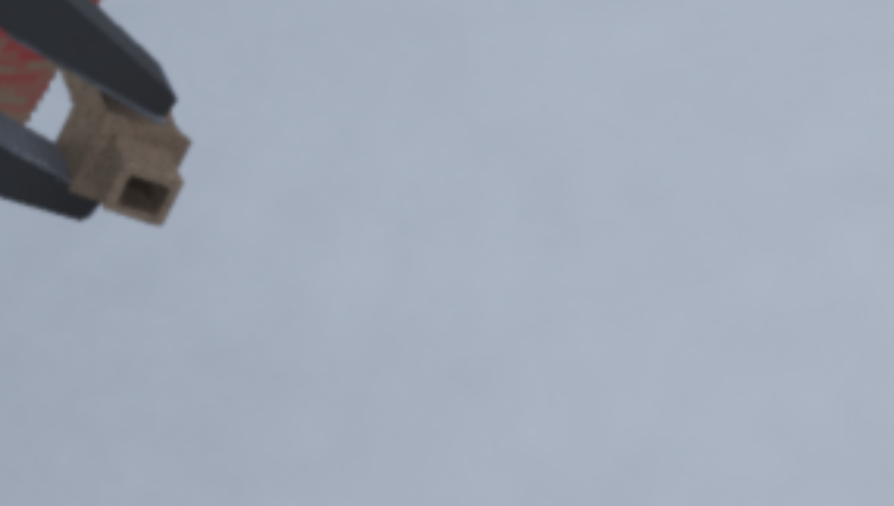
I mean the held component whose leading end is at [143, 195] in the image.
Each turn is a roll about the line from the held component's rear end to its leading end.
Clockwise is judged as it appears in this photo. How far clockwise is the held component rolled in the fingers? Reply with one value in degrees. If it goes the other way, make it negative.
-11
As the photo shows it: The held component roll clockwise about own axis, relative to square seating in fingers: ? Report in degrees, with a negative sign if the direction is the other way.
-11
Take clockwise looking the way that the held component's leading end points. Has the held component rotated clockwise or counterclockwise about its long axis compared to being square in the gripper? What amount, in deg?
11 degrees clockwise
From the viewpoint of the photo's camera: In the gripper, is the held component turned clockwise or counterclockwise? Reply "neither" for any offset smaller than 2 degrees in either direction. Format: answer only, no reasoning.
counterclockwise
